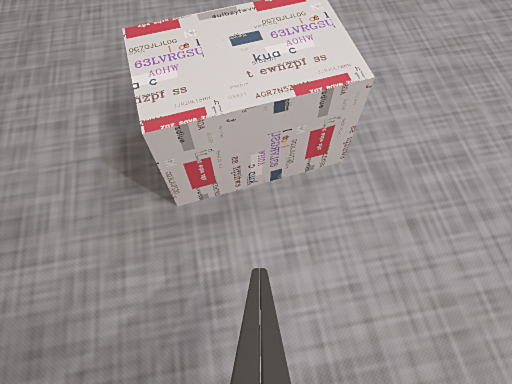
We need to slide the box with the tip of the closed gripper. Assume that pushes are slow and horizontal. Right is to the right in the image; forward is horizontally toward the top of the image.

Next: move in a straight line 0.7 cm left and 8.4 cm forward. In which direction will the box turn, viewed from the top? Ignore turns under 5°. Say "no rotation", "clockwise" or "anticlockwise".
no rotation

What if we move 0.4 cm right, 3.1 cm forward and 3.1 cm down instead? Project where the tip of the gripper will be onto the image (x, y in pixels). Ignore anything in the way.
(267, 225)

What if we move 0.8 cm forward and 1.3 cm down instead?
(259, 261)

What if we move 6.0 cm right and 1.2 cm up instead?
(448, 263)
